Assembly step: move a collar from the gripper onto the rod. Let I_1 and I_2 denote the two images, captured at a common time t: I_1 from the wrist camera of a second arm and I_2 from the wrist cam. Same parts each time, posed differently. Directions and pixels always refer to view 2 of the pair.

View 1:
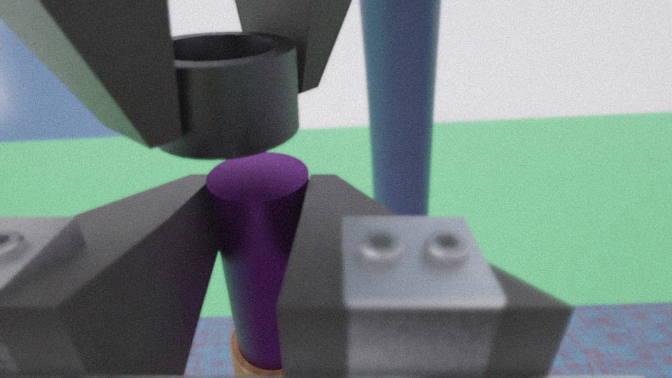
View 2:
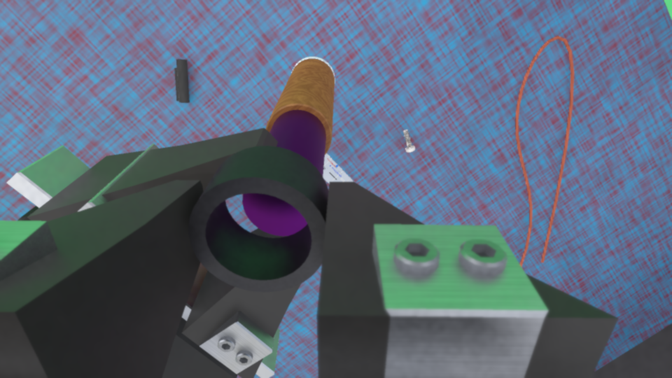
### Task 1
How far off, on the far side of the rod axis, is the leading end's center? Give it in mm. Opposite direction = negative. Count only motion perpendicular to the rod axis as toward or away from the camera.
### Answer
-6

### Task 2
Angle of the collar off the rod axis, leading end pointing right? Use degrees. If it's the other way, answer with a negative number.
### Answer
0.0

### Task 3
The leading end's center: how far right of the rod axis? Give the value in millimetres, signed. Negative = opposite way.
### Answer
-3
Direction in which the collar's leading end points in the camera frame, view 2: [0.01, -0.47, 0.88]

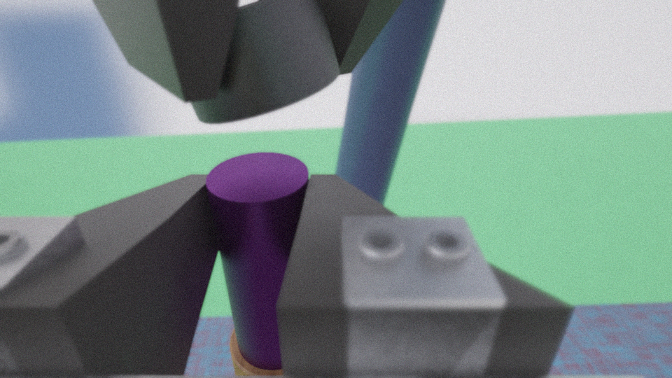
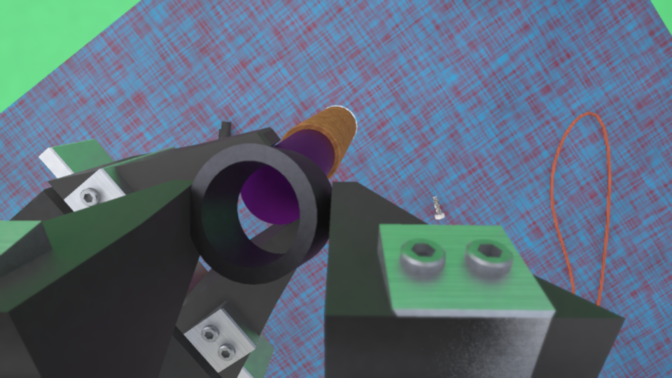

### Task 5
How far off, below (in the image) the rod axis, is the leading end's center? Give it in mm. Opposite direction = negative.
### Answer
0

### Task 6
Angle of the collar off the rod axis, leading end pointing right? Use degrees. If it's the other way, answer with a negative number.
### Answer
7.2

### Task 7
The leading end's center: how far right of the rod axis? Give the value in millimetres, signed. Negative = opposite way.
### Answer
6
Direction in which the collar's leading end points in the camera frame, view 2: [0.24, -0.02, 0.97]
